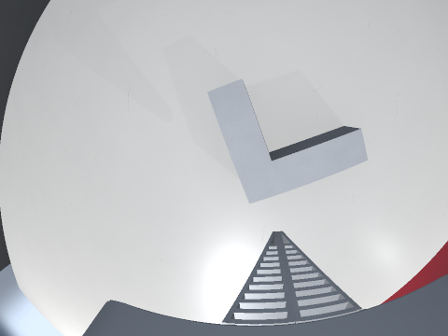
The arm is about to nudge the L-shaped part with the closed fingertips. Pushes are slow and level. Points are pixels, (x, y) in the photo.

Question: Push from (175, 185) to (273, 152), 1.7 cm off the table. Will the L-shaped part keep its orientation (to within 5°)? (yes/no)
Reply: yes
